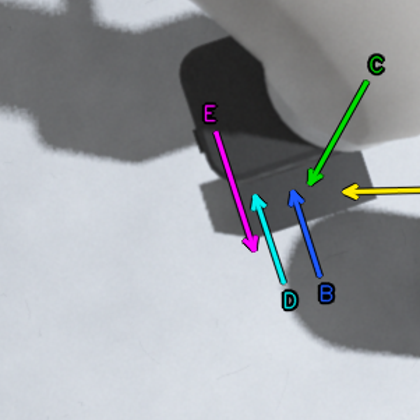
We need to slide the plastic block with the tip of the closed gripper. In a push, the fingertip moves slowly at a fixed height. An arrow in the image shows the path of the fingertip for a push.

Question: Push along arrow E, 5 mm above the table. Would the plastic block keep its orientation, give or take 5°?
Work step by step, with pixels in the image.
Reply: The push goes from (216, 132) to (253, 249).
In the image, it goes mostly down.
The center of mass is at (302, 194).
The push's line passes left of the center of mass.
Pushing down, left of the center of mass, turns it counterclockwise.
Answer: No.
